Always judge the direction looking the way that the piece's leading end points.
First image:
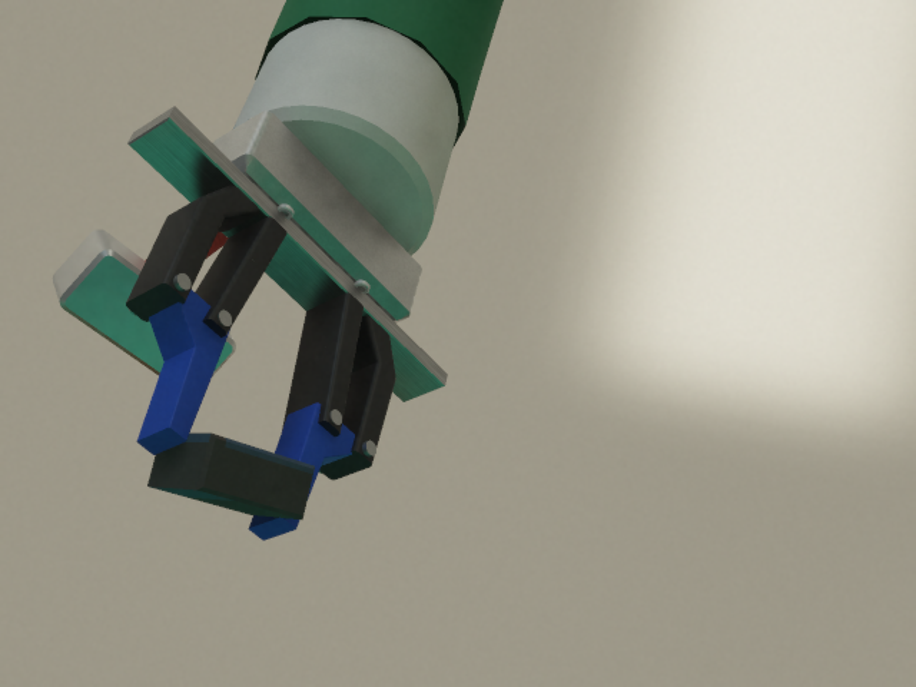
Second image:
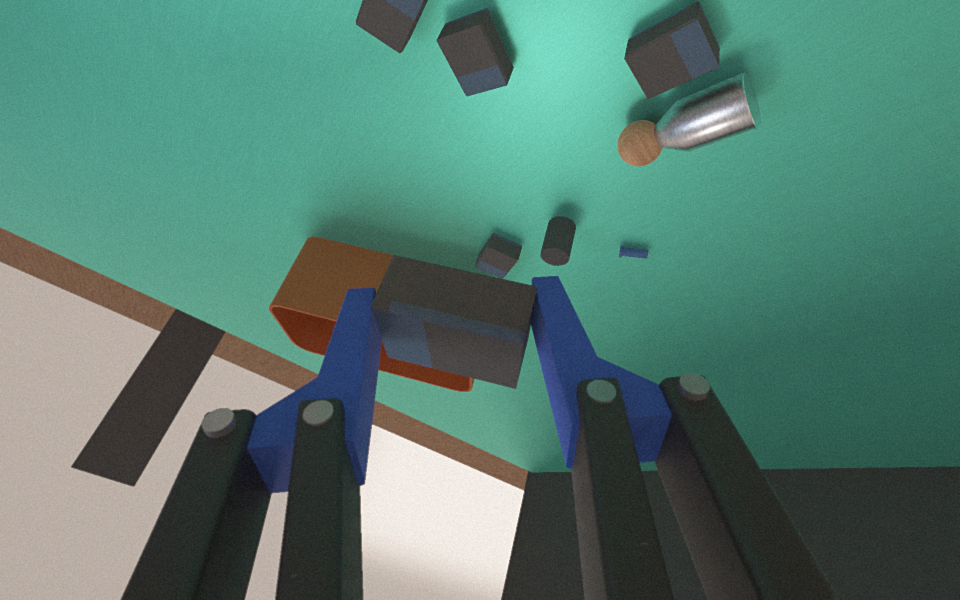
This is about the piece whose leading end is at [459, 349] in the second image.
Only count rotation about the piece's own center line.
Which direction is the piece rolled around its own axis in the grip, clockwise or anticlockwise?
Clockwise
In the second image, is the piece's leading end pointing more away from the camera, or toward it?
Away
